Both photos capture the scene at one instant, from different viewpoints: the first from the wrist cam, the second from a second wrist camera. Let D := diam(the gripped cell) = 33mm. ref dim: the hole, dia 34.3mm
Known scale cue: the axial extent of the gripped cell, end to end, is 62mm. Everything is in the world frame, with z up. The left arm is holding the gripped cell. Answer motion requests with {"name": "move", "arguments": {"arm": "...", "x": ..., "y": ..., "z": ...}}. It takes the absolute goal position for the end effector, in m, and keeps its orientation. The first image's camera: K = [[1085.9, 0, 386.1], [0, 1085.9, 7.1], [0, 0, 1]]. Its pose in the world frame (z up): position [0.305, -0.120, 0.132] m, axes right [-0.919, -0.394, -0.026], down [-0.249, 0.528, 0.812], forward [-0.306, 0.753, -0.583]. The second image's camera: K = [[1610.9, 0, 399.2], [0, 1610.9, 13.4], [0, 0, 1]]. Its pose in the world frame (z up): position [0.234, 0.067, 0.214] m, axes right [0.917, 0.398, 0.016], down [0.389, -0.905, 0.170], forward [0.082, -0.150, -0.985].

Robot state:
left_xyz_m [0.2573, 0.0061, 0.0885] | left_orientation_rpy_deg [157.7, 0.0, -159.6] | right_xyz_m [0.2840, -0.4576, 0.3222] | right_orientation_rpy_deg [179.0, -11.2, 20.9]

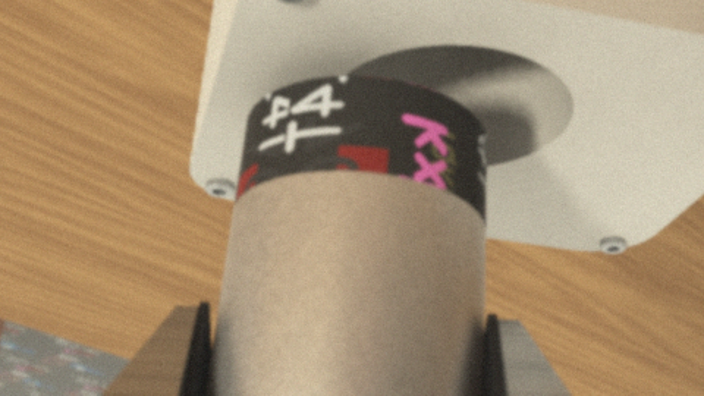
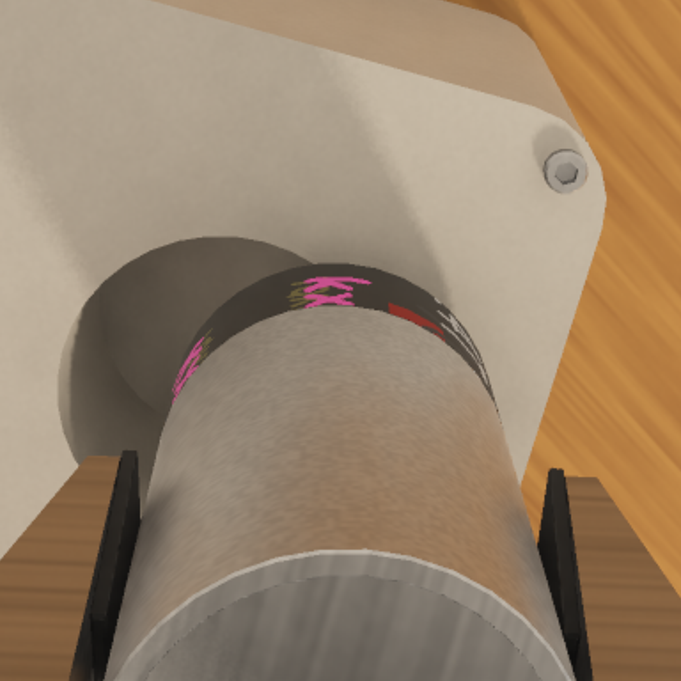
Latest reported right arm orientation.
[179.0, -11.2, 20.9]
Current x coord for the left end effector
0.2573 m
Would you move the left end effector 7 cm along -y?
{"name": "move", "arguments": {"arm": "left", "x": 0.2573, "y": -0.0639, "z": 0.0885}}
